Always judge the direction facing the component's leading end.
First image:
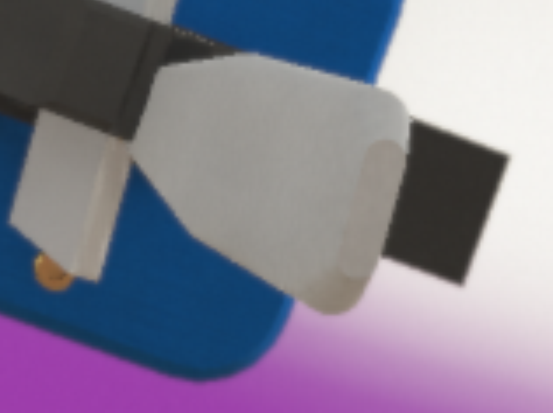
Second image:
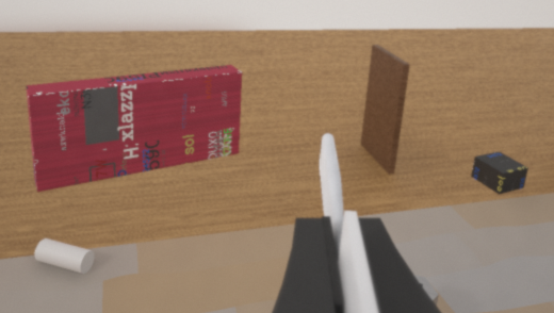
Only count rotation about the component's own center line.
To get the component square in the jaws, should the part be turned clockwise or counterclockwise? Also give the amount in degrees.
5° clockwise
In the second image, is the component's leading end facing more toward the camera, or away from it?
away
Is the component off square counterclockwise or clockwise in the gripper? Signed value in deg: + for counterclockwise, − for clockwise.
5
